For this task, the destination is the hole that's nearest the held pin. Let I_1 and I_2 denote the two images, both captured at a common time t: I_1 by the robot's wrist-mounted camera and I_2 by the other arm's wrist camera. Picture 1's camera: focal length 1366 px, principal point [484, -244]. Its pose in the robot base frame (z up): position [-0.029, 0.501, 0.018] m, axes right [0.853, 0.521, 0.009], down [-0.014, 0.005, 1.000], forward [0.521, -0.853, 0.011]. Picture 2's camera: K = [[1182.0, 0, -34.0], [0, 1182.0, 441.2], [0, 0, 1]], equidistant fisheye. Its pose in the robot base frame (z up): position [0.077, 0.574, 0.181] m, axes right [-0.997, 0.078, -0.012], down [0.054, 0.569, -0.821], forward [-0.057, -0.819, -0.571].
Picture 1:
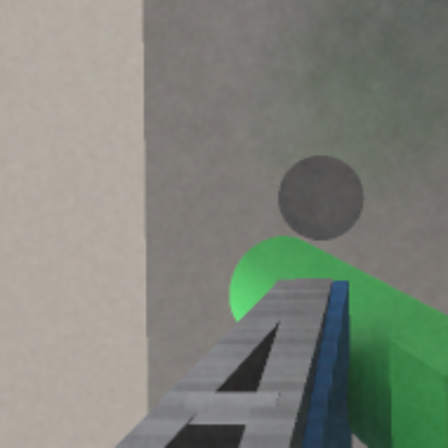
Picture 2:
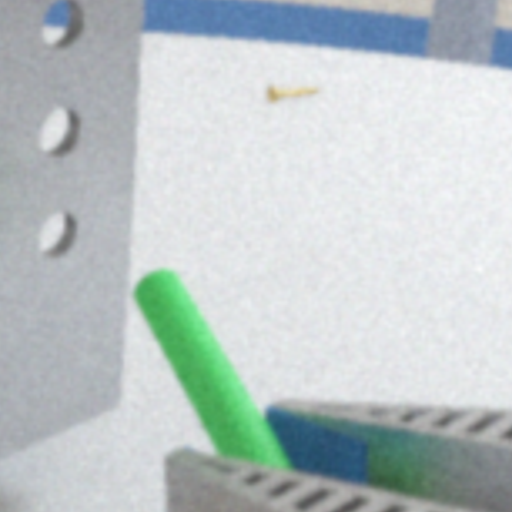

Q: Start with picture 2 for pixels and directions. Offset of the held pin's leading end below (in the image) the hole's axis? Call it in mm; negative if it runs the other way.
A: -0.4
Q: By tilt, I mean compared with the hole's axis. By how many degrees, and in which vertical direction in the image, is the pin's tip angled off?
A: 22° up
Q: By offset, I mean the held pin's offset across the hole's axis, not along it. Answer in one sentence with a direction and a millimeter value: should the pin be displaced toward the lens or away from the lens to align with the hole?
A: It should be displaced 1.1 mm toward the lens.
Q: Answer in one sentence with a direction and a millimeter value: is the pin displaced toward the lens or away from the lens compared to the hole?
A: It is displaced 1.1 mm away from the lens.
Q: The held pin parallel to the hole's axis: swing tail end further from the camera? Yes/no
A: yes
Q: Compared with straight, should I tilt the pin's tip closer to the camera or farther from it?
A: Closer to the camera.
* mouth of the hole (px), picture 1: [321, 198]
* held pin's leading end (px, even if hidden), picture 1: [277, 287]
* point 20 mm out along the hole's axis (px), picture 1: [299, 259]
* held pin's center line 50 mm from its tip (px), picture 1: [430, 396]
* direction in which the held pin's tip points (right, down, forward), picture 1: [-0.35, 0.20, 0.91]
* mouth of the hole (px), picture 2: [58, 235]
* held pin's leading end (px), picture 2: [154, 284]
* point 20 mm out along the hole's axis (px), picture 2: [122, 269]
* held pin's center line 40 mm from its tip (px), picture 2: [234, 426]
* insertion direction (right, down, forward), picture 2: [-0.59, -0.46, 0.67]
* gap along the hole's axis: 28.2 mm
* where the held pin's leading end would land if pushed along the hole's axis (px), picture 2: [63, 235]
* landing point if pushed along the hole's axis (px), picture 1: [311, 195]
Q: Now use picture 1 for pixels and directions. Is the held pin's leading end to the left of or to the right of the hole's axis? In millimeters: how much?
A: left, 1.2 mm
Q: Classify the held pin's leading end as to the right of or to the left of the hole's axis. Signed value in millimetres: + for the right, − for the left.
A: -1.2
